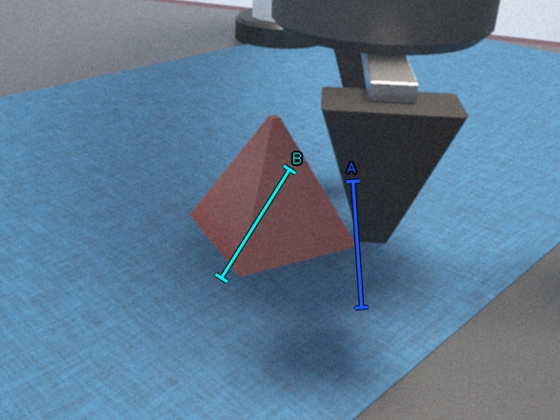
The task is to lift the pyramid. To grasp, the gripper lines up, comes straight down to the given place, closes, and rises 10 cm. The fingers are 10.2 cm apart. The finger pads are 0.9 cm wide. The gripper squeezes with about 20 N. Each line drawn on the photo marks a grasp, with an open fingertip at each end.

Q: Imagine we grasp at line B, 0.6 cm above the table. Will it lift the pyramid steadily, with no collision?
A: No.
